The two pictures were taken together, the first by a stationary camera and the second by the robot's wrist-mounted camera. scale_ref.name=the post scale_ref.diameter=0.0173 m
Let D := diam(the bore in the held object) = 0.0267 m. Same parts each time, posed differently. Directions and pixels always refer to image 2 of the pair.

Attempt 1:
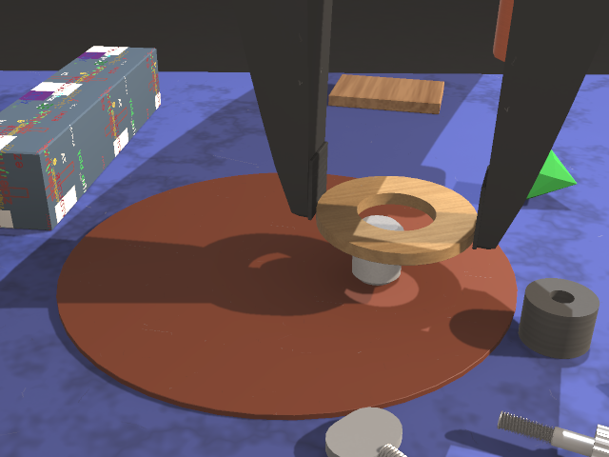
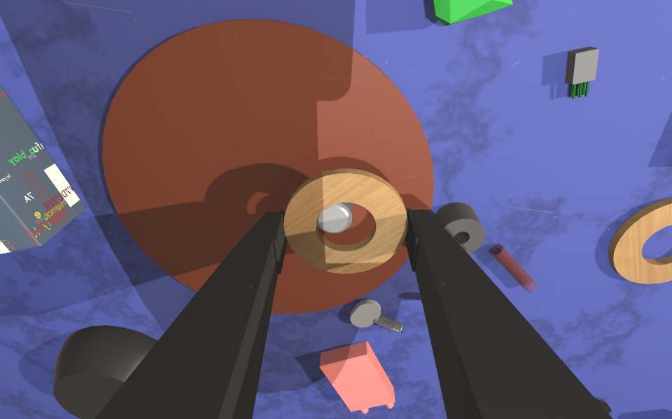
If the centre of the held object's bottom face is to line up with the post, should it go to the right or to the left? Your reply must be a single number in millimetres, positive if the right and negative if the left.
-6

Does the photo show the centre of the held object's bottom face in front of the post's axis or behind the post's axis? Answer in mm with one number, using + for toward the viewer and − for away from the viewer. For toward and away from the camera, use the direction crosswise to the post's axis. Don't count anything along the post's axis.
0

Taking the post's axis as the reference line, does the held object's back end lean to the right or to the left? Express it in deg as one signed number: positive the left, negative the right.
-1
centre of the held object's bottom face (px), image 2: [345, 222]
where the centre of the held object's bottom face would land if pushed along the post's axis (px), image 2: [345, 220]
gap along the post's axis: 1 mm

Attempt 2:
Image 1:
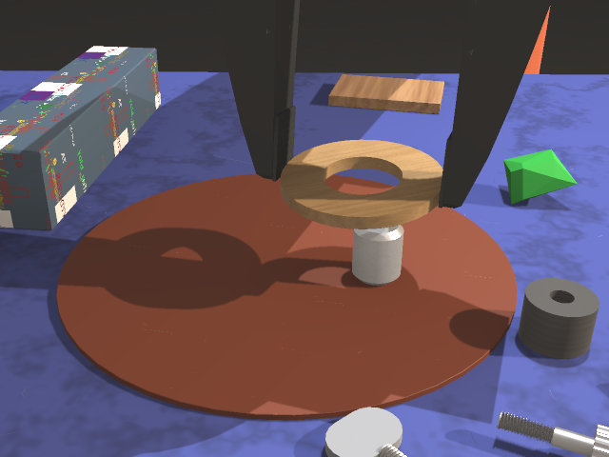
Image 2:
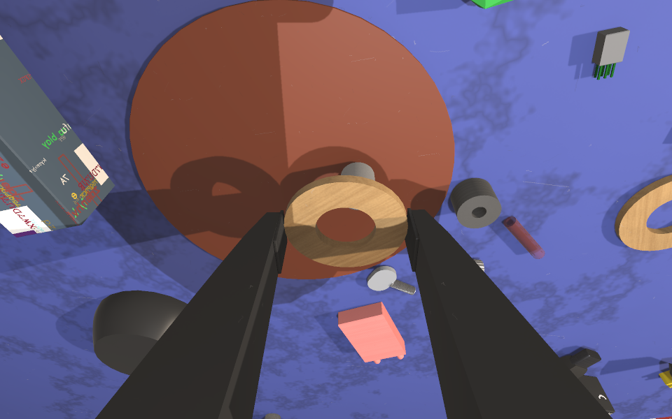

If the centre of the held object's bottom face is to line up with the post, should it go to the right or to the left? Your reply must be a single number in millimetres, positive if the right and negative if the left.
6

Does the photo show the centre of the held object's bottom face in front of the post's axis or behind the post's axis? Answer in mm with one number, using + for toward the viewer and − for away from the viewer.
-2

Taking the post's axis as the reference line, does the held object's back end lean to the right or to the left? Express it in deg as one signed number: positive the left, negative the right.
1
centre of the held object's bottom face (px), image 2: [345, 222]
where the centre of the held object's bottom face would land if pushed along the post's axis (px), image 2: [345, 202]
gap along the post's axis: 14 mm

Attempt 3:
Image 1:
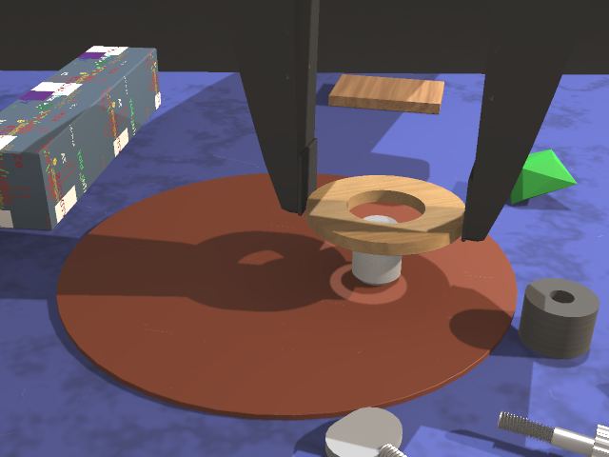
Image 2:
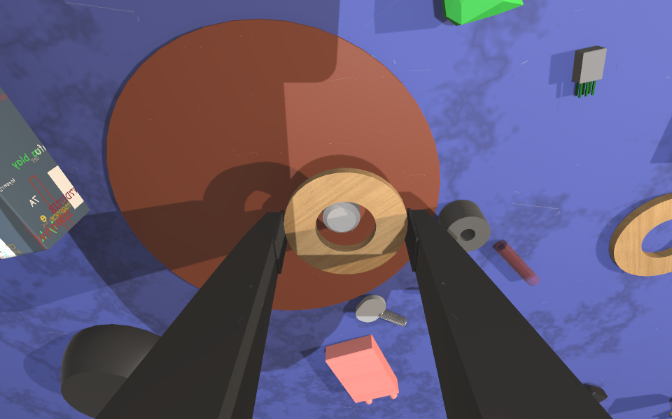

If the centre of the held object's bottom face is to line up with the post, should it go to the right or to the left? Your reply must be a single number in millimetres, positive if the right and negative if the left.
-2

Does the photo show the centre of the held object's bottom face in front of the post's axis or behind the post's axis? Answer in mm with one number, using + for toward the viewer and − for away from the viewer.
1

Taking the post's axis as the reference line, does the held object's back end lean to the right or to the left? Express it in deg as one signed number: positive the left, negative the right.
1
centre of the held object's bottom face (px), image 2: [345, 222]
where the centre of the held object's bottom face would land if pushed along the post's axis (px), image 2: [345, 219]
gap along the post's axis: 2 mm

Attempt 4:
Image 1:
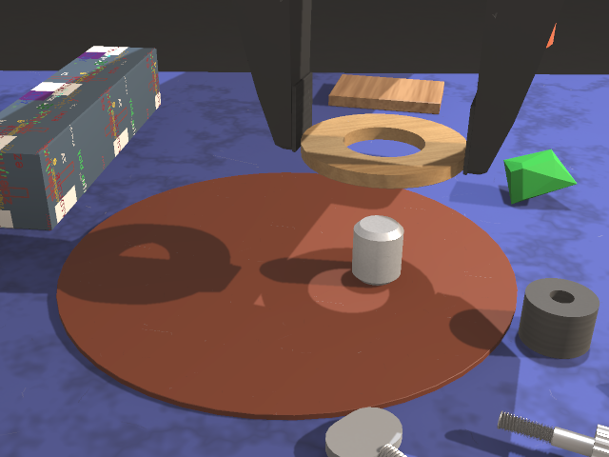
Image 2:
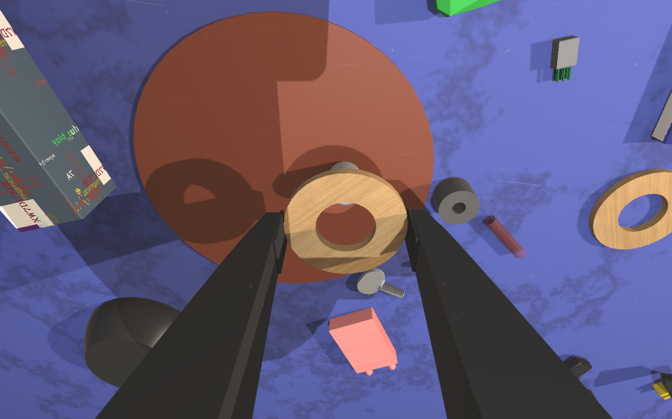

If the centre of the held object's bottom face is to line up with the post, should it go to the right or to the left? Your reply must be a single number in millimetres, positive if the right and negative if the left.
0

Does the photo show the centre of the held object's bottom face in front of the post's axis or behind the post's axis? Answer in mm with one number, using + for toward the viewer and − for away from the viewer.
0

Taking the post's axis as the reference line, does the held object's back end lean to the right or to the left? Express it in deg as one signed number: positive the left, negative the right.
0
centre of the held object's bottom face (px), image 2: [345, 222]
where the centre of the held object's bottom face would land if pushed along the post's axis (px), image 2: [345, 193]
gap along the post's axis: 26 mm

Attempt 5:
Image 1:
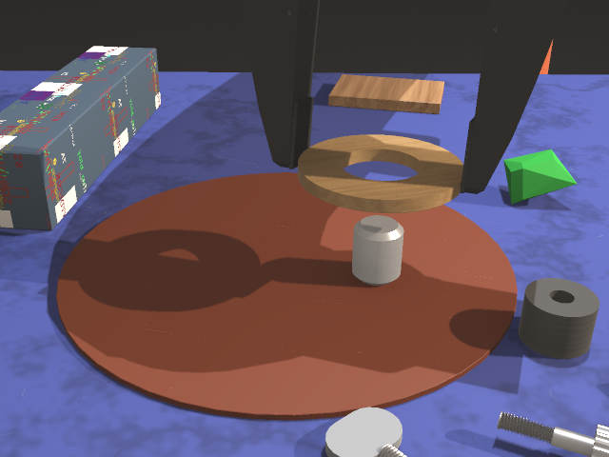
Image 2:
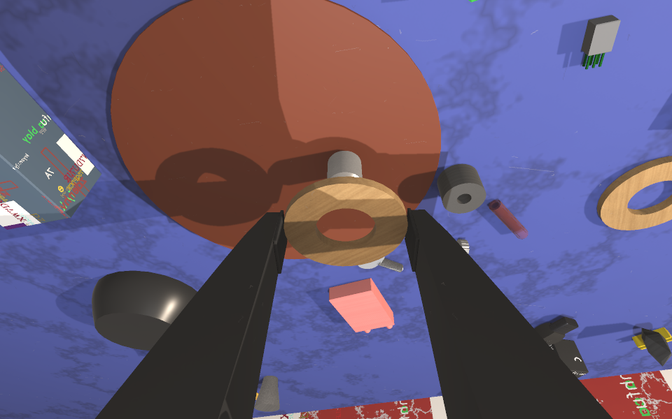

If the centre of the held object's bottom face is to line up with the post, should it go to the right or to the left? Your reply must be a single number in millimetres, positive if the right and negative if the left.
0

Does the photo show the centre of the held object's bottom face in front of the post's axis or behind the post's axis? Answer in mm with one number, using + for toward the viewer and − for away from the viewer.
-3

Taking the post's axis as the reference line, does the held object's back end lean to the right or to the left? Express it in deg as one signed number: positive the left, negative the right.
0
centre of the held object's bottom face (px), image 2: [345, 222]
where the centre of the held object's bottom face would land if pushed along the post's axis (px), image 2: [345, 193]
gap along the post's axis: 19 mm
